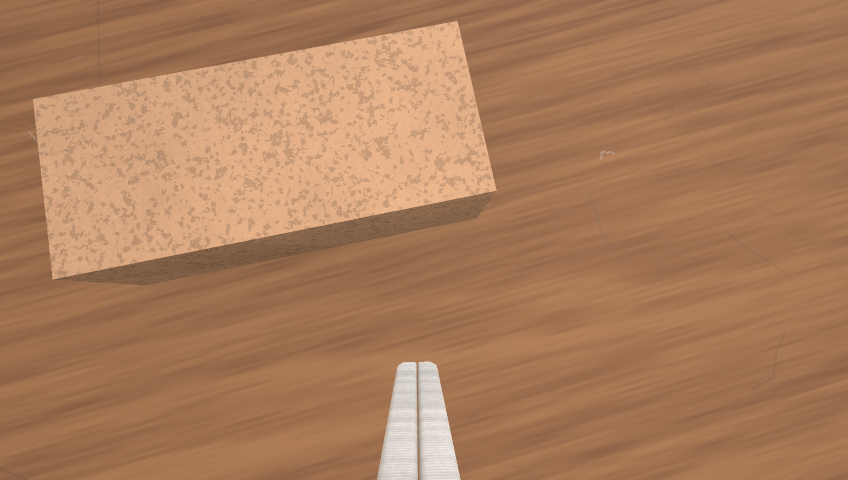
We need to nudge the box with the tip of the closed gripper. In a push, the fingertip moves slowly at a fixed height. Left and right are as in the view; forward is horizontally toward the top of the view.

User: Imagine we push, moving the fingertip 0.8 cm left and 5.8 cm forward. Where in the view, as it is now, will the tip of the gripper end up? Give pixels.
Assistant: [380, 103]

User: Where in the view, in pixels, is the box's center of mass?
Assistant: [285, 166]

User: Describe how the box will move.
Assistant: It slides, and turns counterclockwise by about 30° (seen from above).
